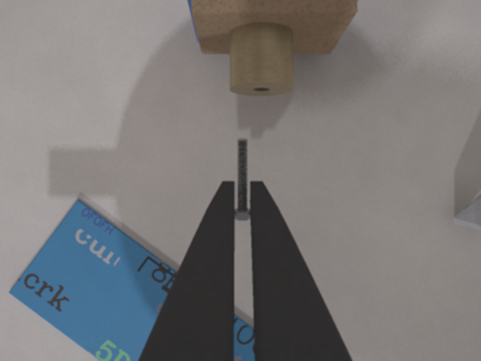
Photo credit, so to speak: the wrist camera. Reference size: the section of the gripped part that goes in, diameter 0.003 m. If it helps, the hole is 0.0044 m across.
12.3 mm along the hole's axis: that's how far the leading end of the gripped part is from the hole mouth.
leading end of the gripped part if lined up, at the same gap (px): [261, 136]
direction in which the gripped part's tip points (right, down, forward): [0.00, -0.98, -0.20]
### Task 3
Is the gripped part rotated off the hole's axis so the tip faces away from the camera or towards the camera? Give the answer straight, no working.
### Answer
towards
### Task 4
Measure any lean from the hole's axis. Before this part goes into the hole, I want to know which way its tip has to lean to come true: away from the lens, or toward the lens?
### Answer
Away from the lens
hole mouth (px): [261, 89]
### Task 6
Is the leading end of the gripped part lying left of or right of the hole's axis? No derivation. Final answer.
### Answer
left
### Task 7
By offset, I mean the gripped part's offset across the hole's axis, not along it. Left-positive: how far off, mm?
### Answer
5.0 mm
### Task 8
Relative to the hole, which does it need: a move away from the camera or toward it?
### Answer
toward
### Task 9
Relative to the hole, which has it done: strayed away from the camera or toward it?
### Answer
away
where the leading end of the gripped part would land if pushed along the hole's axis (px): [242, 93]
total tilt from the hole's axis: 14°
